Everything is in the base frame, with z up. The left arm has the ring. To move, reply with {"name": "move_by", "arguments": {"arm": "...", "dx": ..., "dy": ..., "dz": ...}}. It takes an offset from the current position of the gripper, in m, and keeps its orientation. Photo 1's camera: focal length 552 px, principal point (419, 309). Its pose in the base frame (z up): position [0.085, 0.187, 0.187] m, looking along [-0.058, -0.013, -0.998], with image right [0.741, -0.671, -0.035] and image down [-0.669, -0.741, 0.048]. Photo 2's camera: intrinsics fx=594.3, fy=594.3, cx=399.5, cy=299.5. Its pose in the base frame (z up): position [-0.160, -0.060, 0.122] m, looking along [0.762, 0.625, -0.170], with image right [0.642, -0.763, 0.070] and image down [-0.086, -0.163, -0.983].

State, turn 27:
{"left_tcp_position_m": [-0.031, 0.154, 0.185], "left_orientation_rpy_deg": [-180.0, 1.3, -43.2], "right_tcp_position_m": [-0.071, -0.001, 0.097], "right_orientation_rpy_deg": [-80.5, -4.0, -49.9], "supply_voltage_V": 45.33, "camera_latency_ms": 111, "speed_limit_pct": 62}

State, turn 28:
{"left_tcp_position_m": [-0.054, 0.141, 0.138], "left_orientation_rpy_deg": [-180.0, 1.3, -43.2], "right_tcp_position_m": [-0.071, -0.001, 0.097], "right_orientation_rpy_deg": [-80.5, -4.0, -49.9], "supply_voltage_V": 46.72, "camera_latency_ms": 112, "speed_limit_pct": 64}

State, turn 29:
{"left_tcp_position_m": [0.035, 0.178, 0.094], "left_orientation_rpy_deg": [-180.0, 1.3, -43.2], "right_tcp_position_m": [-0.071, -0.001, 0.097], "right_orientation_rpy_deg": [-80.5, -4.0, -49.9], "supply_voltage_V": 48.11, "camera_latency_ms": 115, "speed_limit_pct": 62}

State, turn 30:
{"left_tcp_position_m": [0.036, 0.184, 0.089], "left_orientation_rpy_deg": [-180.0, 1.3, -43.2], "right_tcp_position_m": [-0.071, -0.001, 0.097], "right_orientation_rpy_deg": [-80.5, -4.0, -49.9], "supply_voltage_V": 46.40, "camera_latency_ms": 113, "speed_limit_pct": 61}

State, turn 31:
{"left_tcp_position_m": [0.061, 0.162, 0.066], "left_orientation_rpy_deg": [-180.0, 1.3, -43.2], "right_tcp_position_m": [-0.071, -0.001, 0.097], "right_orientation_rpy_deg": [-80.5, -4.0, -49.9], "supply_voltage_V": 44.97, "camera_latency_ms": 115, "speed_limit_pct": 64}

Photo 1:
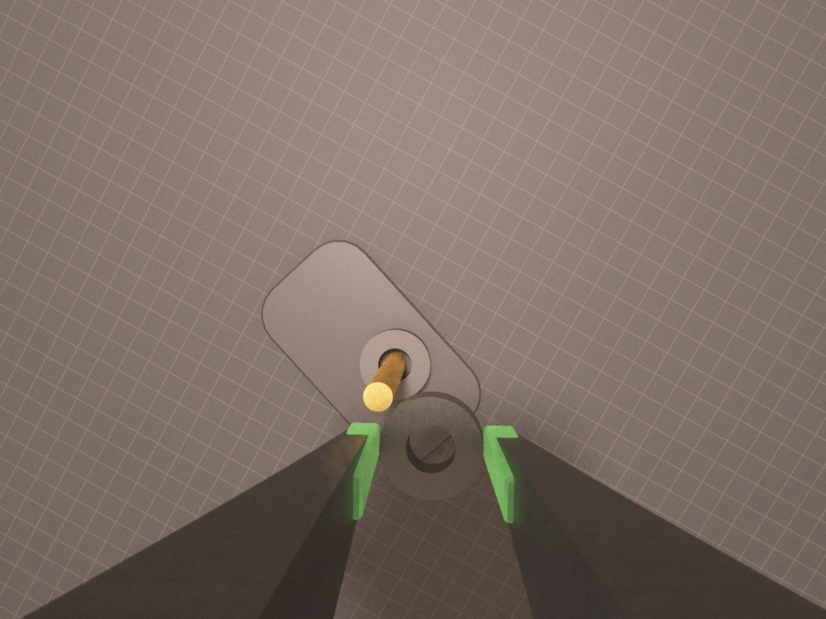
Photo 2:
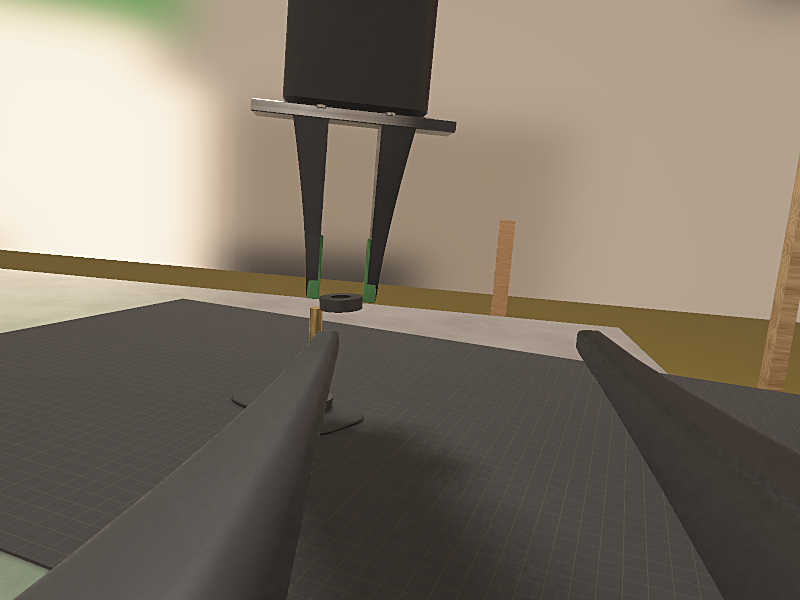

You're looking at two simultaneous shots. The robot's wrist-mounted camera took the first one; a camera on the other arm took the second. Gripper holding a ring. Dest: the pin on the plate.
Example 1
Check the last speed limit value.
64%
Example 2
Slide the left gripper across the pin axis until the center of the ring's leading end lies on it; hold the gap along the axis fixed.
{"name": "move_by", "arguments": {"arm": "left", "dx": -0.003, "dy": 0.016, "dz": 0.000}}
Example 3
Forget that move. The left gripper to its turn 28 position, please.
{"name": "move_by", "arguments": {"arm": "left", "dx": -0.115, "dy": -0.021, "dz": 0.072}}
